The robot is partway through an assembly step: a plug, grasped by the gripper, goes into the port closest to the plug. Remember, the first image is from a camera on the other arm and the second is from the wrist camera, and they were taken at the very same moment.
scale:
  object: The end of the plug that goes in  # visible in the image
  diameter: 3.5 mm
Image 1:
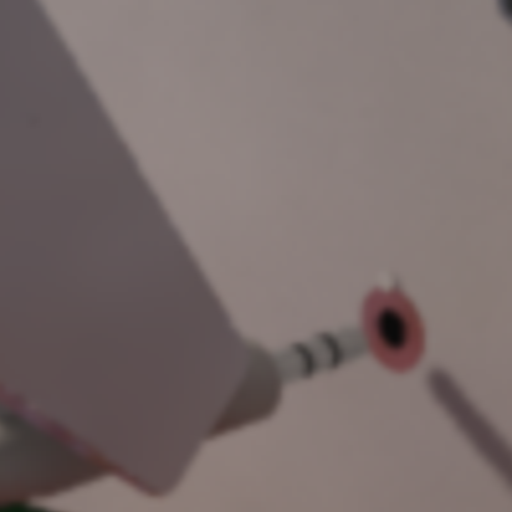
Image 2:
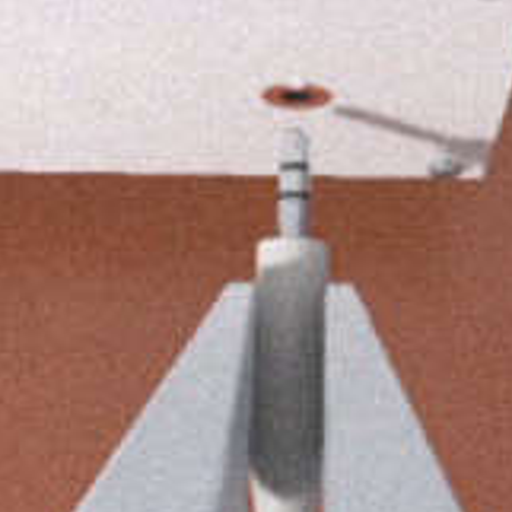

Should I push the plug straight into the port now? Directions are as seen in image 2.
Yes. It's lined up and straight, so guide it straight in.
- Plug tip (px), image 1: (358, 340)
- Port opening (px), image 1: (392, 328)
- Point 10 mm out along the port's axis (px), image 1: (318, 354)
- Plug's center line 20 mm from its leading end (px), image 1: (202, 395)
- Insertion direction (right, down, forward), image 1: [0.63, -0.29, 0.72]
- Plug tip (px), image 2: (295, 132)
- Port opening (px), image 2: (296, 96)
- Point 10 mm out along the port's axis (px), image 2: (294, 175)
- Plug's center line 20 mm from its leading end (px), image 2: (291, 298)
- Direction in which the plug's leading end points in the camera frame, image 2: [0.01, -0.93, 0.37]
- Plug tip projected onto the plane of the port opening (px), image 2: (296, 96)
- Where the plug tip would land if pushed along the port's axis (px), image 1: (392, 328)
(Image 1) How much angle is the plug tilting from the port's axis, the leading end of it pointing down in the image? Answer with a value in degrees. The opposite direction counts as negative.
0.0
